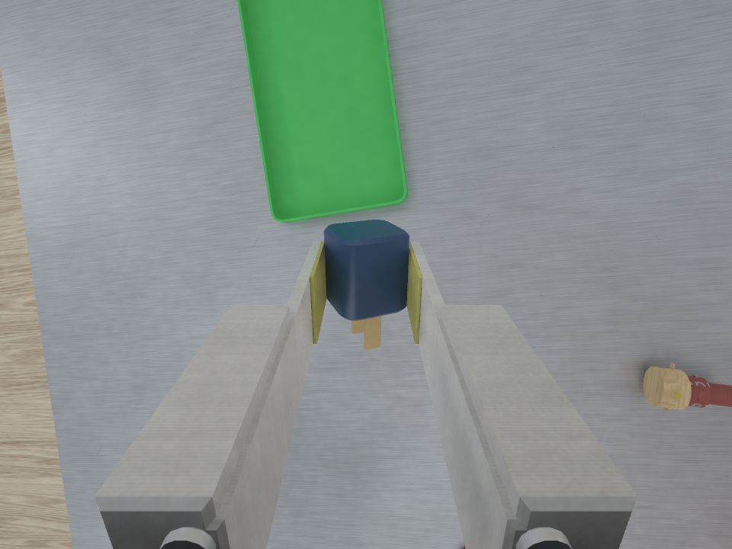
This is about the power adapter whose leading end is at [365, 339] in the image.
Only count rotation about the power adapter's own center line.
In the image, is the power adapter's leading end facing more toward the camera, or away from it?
away

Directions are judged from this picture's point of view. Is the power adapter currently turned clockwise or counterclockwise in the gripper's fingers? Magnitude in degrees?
counterclockwise, 23.1°

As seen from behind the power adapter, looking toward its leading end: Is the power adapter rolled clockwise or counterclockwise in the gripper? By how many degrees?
counterclockwise, 23.1°
